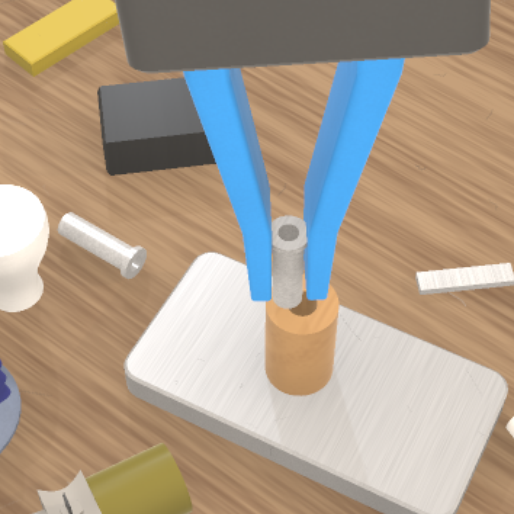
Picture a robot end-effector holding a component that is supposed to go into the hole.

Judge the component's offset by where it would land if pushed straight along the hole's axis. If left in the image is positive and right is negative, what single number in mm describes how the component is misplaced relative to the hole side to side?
+4.3 mm
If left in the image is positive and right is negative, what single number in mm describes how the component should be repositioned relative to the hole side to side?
-4.3 mm
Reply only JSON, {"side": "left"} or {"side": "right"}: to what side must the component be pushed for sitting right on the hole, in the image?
{"side": "right"}
